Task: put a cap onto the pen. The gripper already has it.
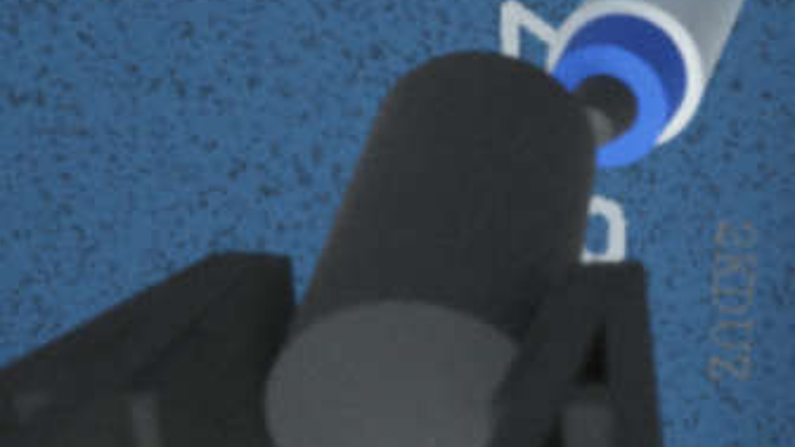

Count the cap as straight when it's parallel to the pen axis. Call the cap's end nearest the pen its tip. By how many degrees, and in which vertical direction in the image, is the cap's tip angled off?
11° up
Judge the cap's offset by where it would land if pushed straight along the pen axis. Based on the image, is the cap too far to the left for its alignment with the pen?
Yes
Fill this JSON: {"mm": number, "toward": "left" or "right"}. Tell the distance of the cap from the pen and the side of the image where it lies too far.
{"mm": 5.9, "toward": "left"}
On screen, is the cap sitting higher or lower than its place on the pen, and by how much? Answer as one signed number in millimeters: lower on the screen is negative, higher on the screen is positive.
+4.0 mm
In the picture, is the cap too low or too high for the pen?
It's too high in the picture.
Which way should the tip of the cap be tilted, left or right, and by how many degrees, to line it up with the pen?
Right, 5 degrees
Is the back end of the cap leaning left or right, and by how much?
Right, 5°
